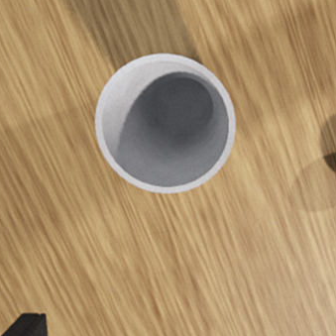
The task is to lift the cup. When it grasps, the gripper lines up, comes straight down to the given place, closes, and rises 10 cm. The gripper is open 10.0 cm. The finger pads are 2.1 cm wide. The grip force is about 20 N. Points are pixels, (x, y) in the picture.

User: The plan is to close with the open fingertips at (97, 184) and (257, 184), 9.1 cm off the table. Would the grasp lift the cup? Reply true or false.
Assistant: false
